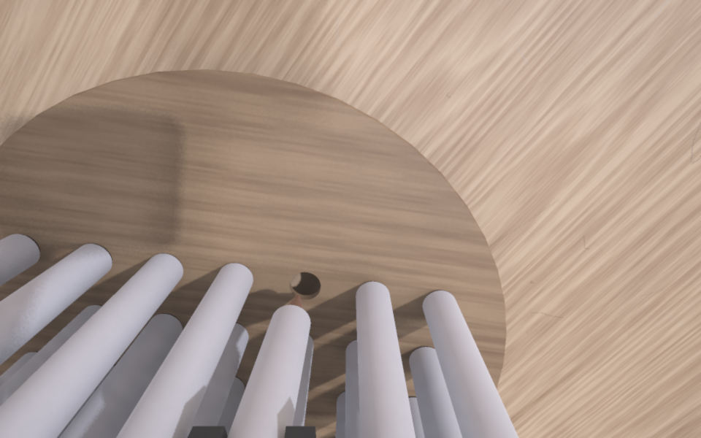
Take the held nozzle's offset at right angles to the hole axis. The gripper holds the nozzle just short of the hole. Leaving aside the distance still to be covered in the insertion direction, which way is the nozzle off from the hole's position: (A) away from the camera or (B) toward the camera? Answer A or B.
A
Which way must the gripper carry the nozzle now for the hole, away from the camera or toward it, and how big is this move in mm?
Toward the camera, 2.9 mm.
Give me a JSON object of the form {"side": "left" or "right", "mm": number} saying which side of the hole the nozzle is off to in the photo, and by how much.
{"side": "left", "mm": 1.7}
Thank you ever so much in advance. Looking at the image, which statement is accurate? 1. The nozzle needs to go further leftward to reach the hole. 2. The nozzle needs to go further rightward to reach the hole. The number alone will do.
2
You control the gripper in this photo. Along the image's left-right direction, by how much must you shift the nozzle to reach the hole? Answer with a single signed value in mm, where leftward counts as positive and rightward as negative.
-1.7 mm
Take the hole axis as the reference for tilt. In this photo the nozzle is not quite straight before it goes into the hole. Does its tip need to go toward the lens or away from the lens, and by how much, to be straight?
Toward the lens, 5.3°
